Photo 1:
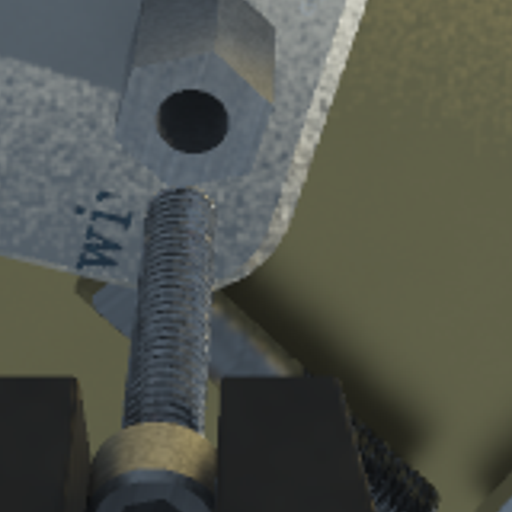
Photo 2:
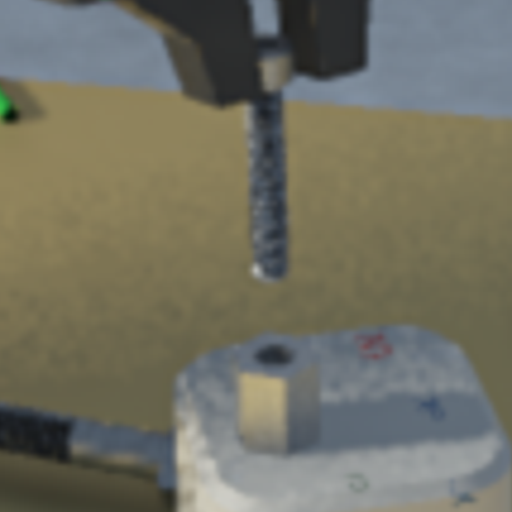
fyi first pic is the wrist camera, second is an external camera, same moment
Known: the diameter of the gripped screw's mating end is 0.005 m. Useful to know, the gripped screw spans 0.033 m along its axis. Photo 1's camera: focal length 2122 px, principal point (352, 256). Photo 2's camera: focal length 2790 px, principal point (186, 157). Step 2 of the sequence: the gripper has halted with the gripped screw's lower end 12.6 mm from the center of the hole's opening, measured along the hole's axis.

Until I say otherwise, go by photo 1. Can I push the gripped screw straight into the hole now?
Yes. It's lined up and straight, so push it straight in.
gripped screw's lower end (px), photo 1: (181, 213)
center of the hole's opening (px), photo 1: (192, 121)
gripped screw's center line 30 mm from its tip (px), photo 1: (157, 492)
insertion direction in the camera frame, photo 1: [-0.01, -0.54, 0.84]
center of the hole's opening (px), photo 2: (275, 355)
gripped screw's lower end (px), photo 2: (272, 272)
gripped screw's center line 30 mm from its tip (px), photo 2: (263, 66)
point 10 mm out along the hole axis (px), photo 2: (272, 290)
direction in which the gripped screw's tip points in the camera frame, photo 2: [0.05, 0.88, 0.47]
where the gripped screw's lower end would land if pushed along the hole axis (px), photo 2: (274, 355)
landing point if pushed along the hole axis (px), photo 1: (191, 123)
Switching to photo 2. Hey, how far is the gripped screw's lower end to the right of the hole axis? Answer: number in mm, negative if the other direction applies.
0.0
